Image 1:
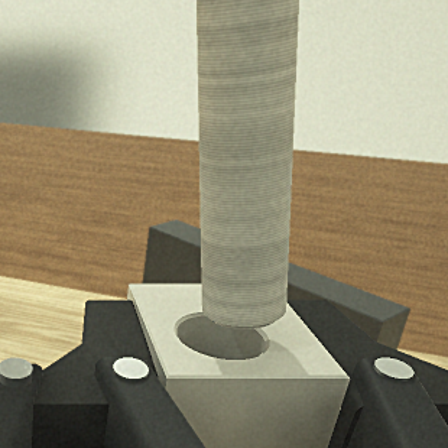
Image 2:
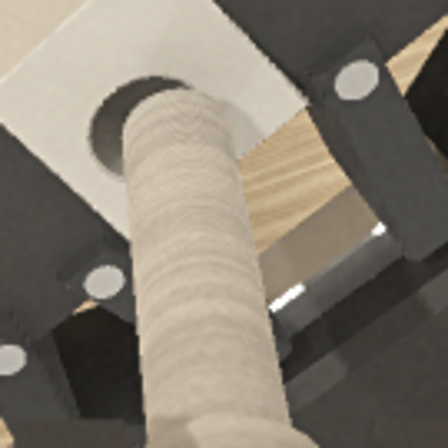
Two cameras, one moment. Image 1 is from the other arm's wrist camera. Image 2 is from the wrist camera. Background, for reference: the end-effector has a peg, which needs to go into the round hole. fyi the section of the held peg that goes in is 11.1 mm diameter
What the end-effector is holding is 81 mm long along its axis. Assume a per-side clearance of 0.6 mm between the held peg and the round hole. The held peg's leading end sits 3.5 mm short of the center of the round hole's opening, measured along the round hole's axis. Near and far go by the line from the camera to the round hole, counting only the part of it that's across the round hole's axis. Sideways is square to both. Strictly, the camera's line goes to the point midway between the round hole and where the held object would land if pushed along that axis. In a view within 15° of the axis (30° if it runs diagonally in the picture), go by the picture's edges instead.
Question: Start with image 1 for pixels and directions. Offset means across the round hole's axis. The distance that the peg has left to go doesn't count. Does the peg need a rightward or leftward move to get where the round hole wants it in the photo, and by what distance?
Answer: Leftward, 2 mm
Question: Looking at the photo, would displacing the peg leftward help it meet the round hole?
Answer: Yes
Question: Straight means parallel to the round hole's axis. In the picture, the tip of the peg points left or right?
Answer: right
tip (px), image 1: (243, 314)
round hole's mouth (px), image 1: (220, 334)
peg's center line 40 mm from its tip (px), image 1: (246, 9)
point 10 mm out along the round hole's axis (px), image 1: (233, 272)
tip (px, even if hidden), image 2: (175, 131)
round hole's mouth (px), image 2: (148, 130)
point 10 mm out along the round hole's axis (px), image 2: (169, 172)
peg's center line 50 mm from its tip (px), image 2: (218, 432)
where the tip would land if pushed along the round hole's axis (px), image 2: (167, 116)
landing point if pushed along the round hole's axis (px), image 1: (238, 335)
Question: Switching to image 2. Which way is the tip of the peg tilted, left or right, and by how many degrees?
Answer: Right, 10 degrees
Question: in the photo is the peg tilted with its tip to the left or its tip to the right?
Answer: right
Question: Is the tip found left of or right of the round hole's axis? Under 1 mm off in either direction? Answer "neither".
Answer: right
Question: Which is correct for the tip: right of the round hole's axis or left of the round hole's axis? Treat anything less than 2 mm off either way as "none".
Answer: right
